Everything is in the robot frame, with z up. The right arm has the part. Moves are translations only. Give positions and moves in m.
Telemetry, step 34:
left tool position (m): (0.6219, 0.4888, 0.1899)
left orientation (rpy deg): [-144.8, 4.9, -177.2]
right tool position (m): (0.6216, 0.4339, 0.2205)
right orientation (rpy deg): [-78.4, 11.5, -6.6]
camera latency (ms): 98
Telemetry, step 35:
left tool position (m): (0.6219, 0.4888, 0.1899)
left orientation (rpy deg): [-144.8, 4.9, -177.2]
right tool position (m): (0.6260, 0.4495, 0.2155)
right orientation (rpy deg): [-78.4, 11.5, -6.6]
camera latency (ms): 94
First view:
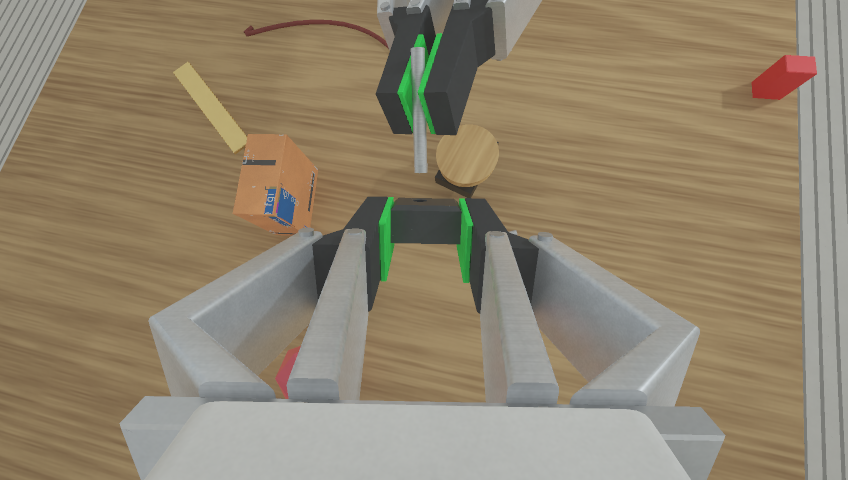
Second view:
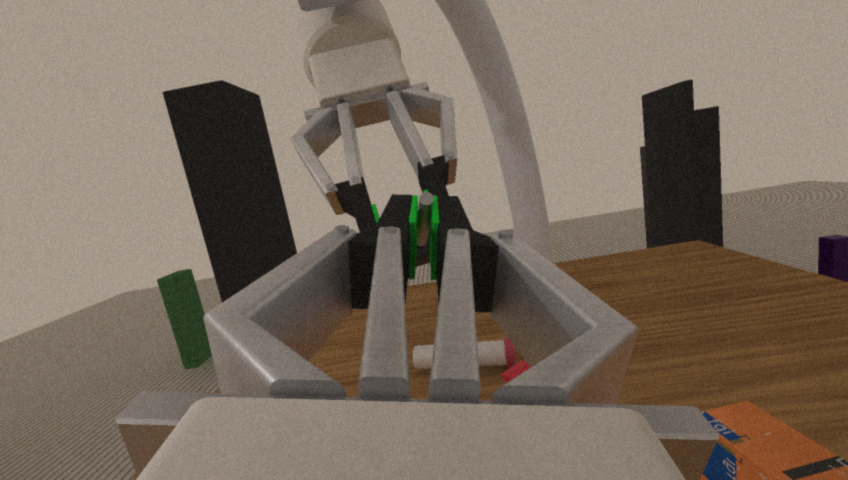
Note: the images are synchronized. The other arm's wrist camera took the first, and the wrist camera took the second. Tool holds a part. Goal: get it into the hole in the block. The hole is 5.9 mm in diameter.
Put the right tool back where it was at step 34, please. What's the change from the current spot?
(-0.0044, -0.0156, 0.0050)
